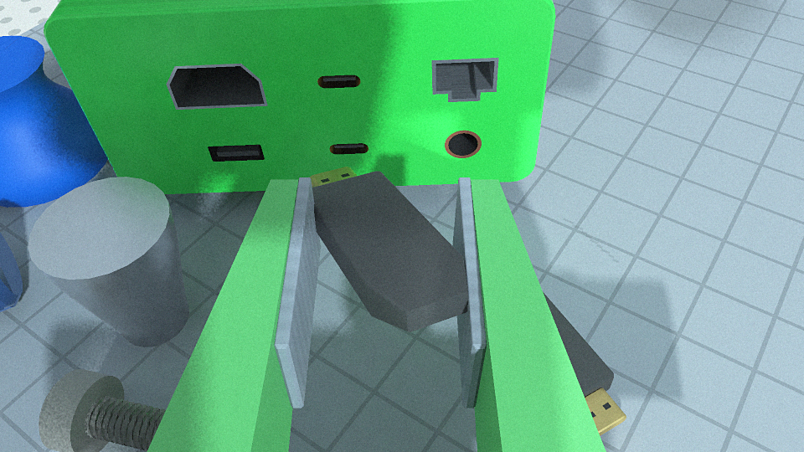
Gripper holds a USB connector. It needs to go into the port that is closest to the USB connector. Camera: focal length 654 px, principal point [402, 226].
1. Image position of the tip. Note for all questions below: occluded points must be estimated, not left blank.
[329, 176]

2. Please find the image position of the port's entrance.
[339, 81]

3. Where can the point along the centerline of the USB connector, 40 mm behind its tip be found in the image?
[430, 302]

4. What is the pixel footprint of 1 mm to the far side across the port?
4.0

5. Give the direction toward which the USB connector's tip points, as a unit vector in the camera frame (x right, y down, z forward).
[-0.41, -0.46, 0.78]

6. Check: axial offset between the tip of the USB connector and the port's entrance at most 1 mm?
no

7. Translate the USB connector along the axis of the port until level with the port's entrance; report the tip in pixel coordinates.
[340, 79]

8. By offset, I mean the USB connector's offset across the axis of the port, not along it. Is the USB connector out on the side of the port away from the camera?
No

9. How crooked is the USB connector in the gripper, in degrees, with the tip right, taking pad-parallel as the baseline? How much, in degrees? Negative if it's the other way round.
-24

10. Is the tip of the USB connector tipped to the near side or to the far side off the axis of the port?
far side

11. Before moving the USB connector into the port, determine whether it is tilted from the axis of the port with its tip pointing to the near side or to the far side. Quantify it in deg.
far side, 21 degrees

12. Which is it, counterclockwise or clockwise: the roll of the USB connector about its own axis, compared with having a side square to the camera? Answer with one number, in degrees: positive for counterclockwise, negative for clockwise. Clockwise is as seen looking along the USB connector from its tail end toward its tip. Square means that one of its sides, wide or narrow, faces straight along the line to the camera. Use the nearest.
-27

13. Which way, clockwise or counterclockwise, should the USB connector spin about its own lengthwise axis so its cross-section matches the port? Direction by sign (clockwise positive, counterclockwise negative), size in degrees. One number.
-3

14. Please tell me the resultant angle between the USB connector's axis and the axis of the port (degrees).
30 degrees
